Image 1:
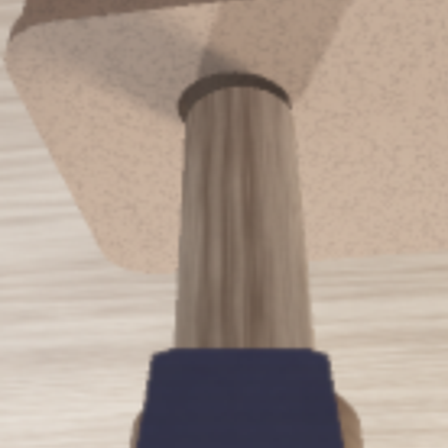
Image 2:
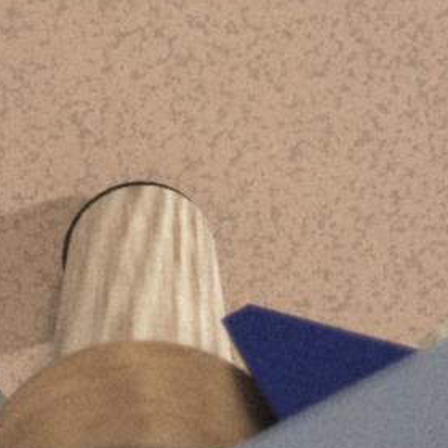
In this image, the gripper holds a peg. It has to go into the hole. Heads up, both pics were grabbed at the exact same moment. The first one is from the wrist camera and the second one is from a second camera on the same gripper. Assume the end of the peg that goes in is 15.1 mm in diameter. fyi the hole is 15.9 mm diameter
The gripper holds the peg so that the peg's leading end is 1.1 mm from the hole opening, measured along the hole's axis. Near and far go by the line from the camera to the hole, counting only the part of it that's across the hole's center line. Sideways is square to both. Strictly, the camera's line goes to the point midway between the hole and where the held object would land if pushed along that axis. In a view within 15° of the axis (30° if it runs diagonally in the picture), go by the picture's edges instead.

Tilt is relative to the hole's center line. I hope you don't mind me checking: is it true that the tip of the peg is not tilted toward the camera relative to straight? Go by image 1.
Yes
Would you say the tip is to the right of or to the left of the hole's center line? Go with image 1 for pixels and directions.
Right
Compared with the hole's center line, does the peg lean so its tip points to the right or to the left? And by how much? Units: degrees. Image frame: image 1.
Left, 1°
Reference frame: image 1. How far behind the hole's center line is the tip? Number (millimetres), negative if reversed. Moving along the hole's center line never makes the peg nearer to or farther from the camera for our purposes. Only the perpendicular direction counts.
0.8
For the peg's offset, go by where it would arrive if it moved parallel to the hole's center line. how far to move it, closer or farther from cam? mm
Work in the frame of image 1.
closer, 0.8 mm
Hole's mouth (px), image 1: (234, 108)
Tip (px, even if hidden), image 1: (239, 118)
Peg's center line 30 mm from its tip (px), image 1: (243, 302)
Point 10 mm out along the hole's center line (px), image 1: (234, 168)
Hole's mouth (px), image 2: (136, 255)
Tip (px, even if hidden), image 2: (140, 248)
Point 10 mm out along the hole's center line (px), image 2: (151, 285)
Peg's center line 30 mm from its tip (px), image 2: (139, 380)
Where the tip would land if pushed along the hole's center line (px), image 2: (139, 245)
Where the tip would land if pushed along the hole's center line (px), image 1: (239, 112)
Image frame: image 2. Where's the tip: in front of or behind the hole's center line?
In front
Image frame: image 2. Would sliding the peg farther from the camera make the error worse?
No
